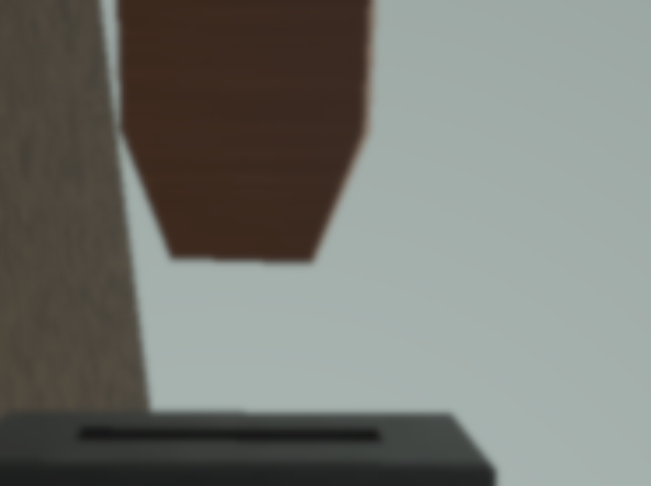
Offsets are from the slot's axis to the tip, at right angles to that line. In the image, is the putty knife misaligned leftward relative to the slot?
No
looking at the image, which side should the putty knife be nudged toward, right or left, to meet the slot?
left
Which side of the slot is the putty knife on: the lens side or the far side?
the far side
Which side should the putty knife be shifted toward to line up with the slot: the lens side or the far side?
the lens side
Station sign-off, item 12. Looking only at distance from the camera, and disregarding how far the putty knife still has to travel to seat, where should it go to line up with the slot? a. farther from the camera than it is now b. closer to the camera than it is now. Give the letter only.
b
